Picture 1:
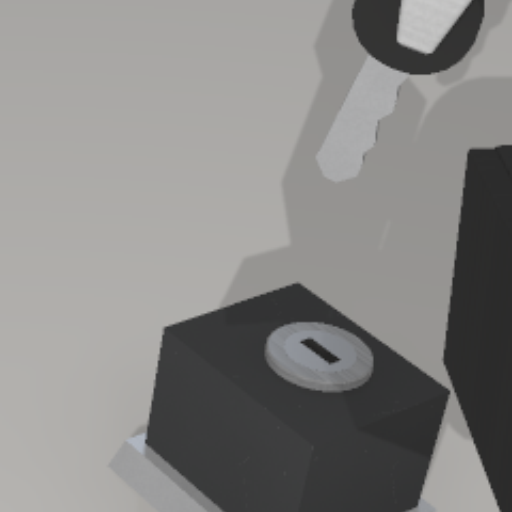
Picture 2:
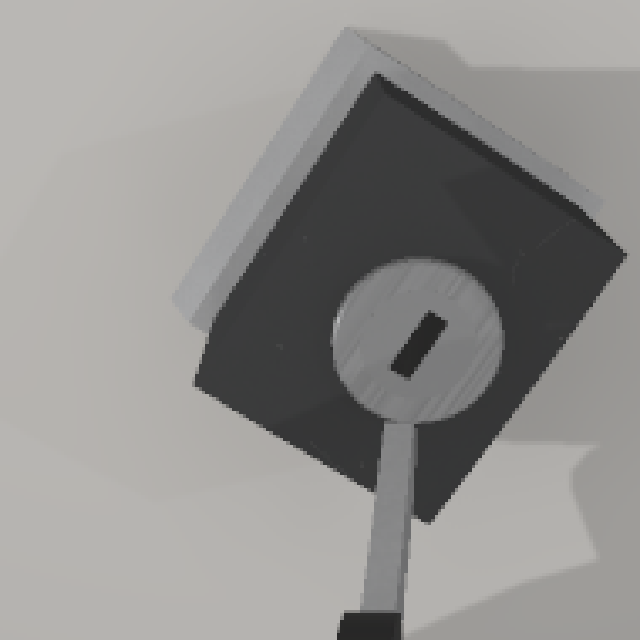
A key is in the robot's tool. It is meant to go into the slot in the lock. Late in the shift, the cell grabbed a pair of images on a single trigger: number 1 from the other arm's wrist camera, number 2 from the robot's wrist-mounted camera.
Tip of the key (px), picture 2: [401, 439]
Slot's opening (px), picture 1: [320, 351]
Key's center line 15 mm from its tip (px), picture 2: [390, 552]
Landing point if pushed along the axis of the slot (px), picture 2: [382, 310]
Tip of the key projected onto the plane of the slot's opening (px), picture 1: [292, 356]

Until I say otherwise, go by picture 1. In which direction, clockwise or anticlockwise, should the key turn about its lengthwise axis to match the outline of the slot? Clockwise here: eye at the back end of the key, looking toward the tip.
Clockwise

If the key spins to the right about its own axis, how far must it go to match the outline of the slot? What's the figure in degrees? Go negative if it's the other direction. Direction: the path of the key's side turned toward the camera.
-35
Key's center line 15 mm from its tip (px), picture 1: [365, 112]
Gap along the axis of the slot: 39.9 mm

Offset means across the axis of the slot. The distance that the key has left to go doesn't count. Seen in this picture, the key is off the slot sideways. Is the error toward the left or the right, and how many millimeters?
Toward the left, 5.0 mm

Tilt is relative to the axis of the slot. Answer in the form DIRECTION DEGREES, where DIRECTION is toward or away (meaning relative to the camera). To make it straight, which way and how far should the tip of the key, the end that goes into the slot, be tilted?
toward 8

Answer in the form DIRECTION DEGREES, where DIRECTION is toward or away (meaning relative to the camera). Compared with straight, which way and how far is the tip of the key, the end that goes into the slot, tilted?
away 8
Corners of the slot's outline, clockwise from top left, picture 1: [299, 341], [310, 337], [341, 360], [330, 364]
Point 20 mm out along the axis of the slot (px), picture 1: [340, 264]
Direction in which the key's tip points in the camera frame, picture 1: [-0.27, 0.65, 0.71]
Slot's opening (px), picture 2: [418, 345]
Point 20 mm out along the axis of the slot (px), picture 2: [431, 404]
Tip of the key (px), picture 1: [331, 175]

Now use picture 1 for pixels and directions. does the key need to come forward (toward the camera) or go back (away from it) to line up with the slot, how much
back, 3.9 mm
